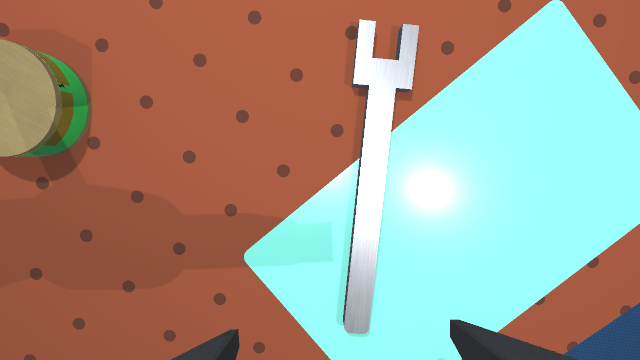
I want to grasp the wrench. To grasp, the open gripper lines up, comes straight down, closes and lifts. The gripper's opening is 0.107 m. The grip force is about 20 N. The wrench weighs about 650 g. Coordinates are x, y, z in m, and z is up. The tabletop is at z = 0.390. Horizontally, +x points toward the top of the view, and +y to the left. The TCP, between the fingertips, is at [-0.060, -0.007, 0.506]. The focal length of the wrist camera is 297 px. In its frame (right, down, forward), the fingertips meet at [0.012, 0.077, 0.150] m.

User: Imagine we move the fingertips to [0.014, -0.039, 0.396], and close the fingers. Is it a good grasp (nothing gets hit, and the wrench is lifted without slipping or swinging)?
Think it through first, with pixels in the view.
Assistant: Open fingertips: [308, 175] and [432, 170]
Their height above the table: 0.006 m
Way in: clear.
The fingers overlap it by 0.007 m from their tips.
Width at the pads: 0.023 m
Once gripped, the pads press on it about 5° from head-on.
Weight: about 650 g
Center of mass: [372, 170], 0.003 m horizontally from the middle of where it's gripped
The pads can hold that.
Answer: Yes.
